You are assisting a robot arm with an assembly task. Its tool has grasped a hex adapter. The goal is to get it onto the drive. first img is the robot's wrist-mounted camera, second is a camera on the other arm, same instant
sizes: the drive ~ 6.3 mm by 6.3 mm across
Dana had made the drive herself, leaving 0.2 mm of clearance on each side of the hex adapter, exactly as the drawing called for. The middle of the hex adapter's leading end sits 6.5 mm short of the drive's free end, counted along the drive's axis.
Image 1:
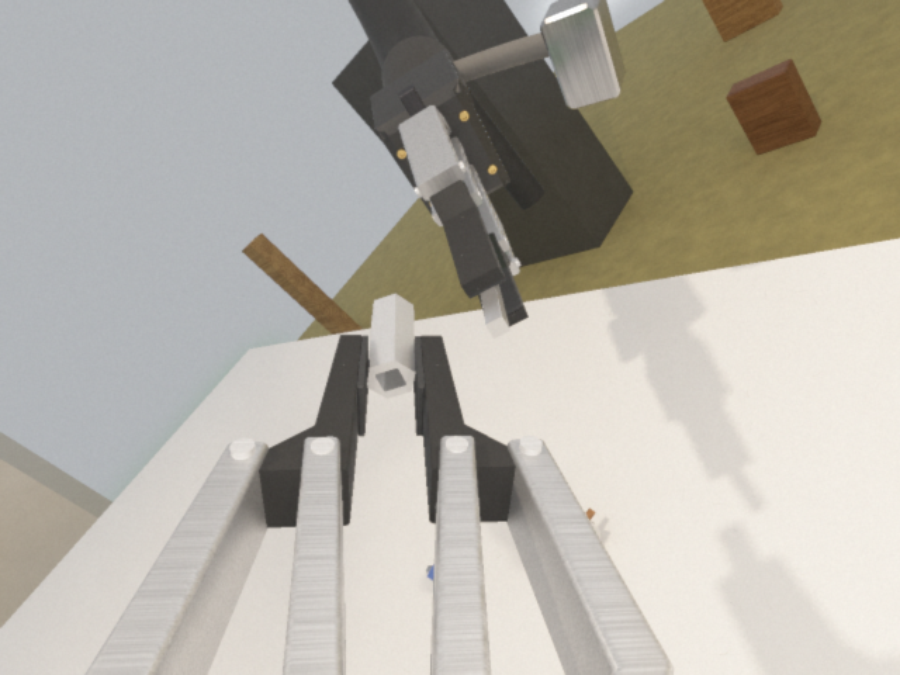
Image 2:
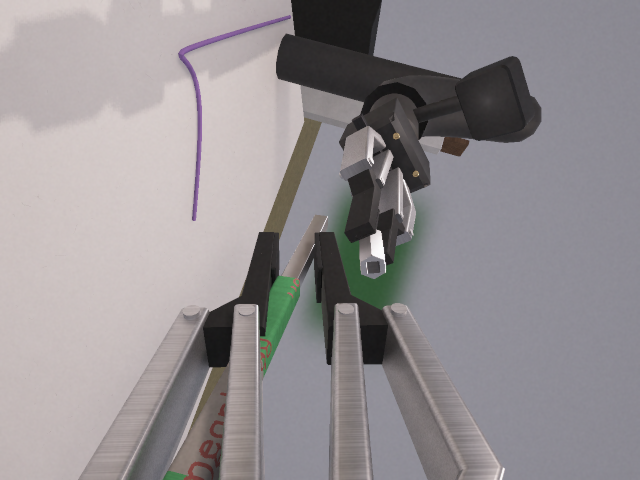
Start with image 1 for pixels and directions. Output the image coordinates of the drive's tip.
(497, 327)
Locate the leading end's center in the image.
(392, 311)
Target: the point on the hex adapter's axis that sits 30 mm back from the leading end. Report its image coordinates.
(391, 375)
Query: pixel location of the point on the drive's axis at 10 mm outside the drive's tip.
(501, 342)
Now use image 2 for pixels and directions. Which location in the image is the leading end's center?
(372, 267)
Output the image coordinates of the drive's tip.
(321, 221)
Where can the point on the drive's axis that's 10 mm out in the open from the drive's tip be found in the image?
(325, 212)
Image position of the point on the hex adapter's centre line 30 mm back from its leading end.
(370, 239)
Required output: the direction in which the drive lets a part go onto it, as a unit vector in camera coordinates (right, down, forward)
[-0.22, 0.48, -0.85]
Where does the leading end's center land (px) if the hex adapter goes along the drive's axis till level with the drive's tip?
(371, 274)
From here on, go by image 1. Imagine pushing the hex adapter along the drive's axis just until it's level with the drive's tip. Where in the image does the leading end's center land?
(393, 302)
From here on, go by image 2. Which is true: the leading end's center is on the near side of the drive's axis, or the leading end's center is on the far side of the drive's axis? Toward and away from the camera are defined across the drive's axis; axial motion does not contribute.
far side
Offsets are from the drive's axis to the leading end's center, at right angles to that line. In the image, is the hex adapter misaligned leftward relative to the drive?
No
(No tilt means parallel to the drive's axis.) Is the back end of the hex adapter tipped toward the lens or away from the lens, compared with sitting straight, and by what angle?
Away from the lens, 4°
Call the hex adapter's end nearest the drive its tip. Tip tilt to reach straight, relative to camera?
4° away from the camera.
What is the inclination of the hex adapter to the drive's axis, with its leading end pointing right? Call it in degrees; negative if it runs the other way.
8
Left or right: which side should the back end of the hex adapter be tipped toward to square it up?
Right
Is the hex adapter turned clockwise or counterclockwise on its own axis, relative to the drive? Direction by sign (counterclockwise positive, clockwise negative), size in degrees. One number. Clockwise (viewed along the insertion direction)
-10
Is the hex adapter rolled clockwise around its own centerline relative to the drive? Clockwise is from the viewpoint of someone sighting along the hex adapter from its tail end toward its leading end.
yes
